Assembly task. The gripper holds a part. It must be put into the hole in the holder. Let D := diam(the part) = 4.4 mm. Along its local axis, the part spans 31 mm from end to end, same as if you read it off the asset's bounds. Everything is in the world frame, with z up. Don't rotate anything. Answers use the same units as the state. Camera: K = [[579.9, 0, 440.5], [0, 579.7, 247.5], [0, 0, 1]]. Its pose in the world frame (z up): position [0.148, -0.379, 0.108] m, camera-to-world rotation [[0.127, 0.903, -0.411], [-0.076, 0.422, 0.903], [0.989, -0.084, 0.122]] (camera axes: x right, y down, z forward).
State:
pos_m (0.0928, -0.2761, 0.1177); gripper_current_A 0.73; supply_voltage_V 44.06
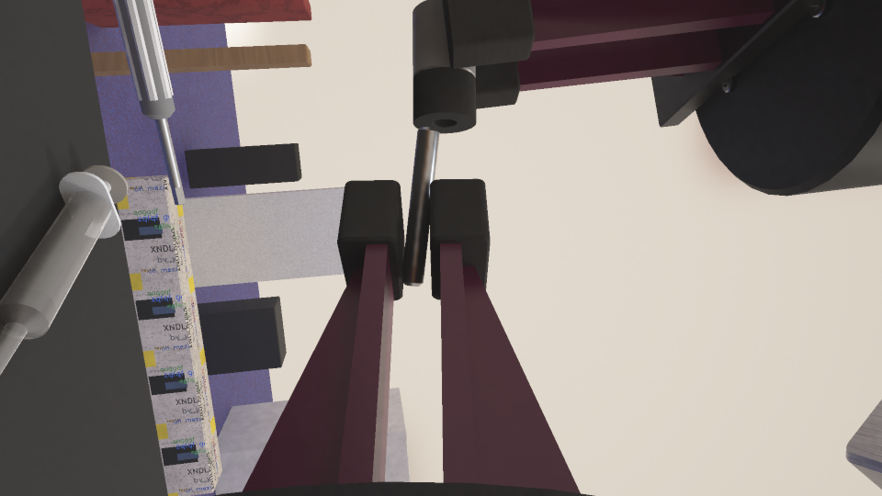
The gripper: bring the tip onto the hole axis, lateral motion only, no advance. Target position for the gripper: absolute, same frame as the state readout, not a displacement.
(0.0920, -0.2727, 0.1212)
